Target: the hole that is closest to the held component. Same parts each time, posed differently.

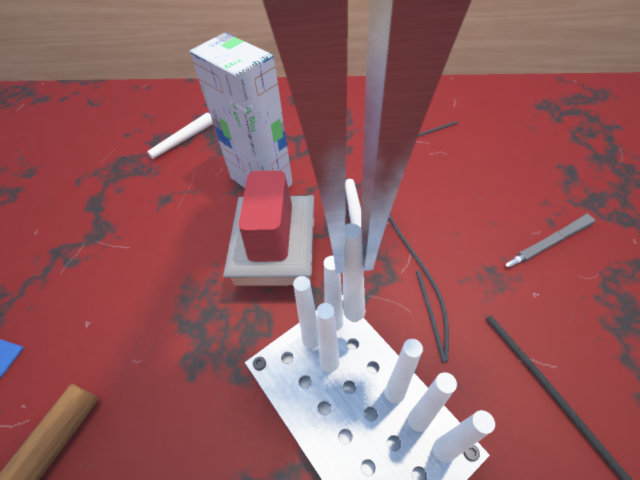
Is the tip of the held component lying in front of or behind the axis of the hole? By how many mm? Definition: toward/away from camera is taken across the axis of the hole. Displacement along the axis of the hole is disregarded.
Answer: 3 mm behind
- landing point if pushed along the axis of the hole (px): [353, 337]

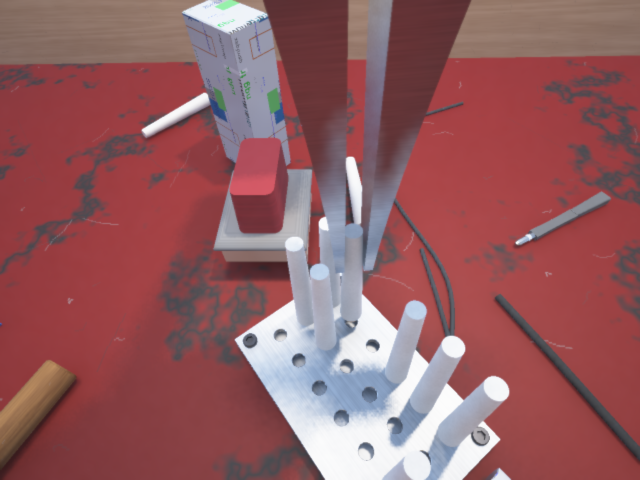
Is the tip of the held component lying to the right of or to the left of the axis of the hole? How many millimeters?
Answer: 0 mm
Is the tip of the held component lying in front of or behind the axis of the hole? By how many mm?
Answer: 0 mm
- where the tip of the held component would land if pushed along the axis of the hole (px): [350, 321]

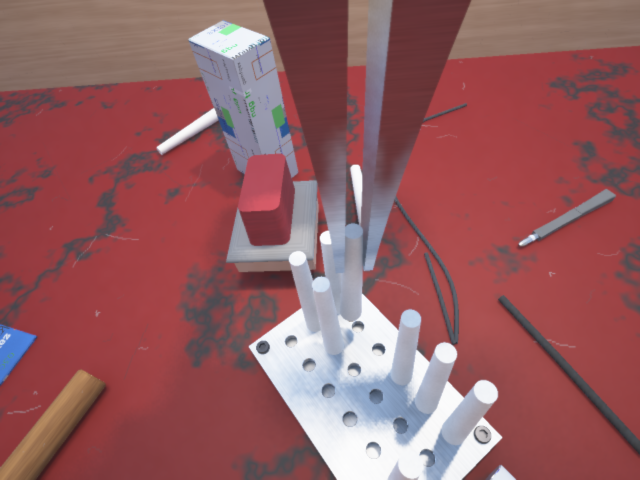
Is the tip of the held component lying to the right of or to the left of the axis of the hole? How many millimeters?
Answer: 3 mm left
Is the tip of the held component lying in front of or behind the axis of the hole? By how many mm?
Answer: 2 mm in front
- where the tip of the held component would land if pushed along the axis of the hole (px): [352, 329]
